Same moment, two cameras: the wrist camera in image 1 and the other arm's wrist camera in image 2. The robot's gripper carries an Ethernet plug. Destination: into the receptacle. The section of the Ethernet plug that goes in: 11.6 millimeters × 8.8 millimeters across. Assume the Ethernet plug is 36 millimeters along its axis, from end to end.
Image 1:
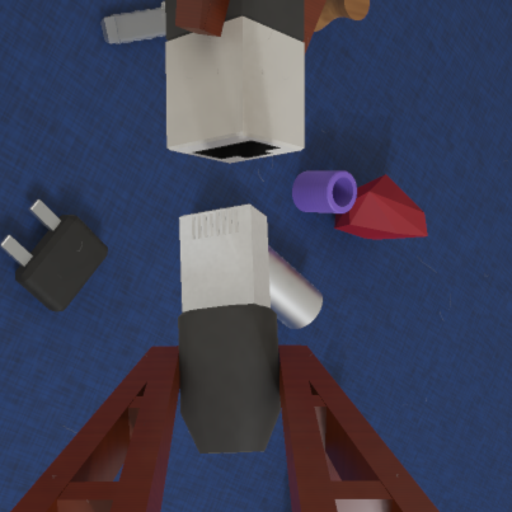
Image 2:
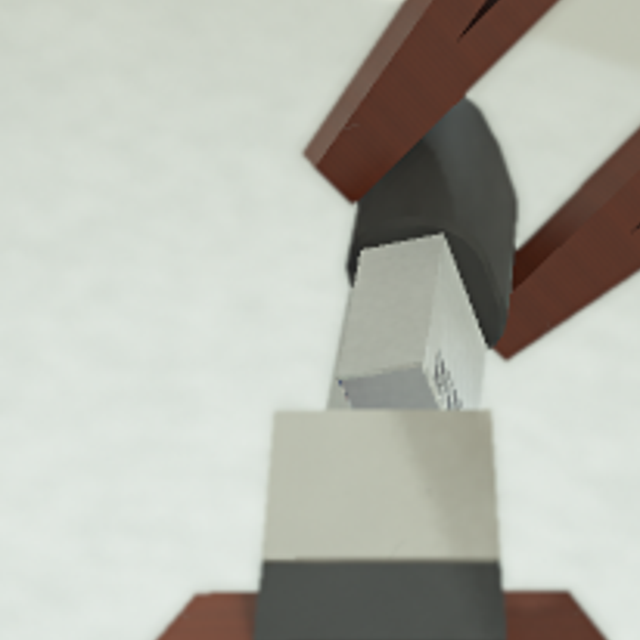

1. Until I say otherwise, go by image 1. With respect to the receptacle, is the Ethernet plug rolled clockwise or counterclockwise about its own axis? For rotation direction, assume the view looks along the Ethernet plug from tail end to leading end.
Clockwise
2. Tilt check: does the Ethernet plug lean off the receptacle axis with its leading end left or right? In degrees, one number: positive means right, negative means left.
-2
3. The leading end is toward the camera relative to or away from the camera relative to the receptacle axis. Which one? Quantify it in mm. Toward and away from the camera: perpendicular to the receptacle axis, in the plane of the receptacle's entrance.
0 mm
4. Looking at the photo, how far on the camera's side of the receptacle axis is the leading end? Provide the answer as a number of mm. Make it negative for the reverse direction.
0
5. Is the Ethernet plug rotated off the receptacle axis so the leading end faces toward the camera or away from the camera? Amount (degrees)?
10° away
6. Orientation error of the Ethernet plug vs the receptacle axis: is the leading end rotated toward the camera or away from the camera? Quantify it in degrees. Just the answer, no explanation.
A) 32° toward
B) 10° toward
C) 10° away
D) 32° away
C
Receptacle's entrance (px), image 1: (235, 150)
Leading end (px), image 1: (223, 215)
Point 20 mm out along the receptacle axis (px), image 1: (236, 282)
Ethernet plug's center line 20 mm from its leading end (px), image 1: (228, 345)
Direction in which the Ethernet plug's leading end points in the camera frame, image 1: [-0.04, -0.99, 0.12]
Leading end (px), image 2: (405, 429)
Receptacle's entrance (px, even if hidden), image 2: (384, 496)
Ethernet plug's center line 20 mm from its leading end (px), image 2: (432, 258)
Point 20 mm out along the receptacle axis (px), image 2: (385, 338)
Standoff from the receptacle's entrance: 10 mm
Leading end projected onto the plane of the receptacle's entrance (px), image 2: (405, 512)
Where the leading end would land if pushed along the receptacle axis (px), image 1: (222, 150)
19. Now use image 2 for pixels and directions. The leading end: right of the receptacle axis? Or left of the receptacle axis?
Right
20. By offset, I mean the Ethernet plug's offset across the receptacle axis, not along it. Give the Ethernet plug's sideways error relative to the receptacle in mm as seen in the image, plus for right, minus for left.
+1 mm
